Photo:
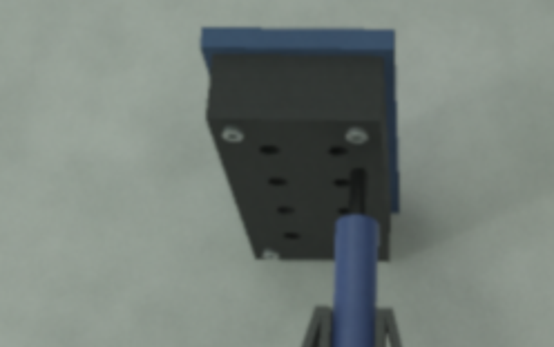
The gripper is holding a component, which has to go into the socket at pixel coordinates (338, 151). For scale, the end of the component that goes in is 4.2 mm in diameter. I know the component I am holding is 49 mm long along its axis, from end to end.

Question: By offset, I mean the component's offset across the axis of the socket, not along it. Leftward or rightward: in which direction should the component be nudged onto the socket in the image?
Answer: Leftward

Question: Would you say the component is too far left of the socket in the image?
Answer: No

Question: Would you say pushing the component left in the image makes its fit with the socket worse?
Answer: No

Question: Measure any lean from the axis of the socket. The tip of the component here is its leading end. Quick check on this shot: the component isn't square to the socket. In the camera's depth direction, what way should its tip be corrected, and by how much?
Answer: Toward the camera, 2°

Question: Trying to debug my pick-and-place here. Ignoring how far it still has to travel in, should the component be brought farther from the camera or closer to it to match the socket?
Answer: Closer
